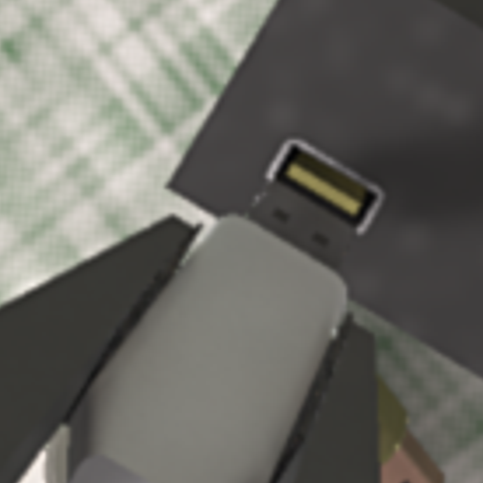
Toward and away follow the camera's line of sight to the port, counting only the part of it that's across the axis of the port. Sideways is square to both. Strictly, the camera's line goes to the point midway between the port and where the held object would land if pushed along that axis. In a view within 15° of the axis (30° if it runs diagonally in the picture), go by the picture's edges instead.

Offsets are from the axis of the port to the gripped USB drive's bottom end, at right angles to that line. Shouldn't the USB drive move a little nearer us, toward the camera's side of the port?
Yes
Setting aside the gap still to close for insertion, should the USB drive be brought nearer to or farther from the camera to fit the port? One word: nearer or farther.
nearer
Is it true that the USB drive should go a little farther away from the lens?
No
